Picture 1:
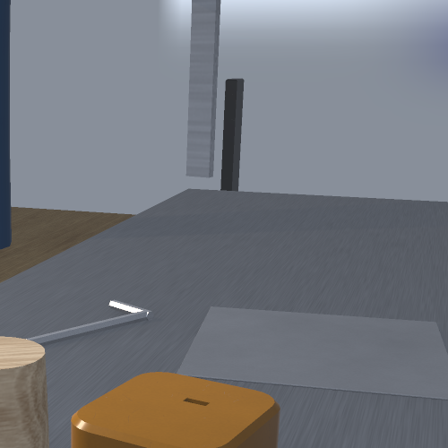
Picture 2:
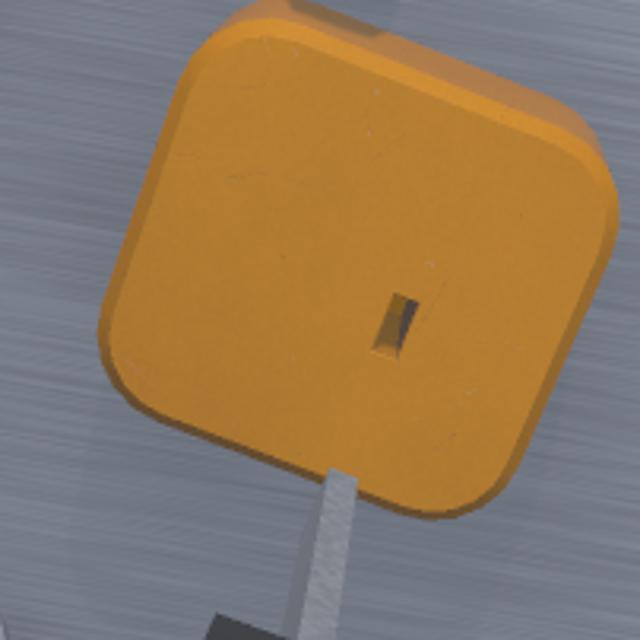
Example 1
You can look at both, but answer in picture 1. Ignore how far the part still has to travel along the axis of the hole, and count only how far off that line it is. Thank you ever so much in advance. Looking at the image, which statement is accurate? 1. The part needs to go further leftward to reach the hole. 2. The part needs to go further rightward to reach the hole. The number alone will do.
2

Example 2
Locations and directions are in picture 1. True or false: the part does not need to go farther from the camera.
False

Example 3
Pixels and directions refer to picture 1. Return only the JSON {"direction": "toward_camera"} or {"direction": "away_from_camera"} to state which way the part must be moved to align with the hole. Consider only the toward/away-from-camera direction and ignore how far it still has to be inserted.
{"direction": "away_from_camera"}

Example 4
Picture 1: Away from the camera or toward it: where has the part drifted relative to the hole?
Toward it
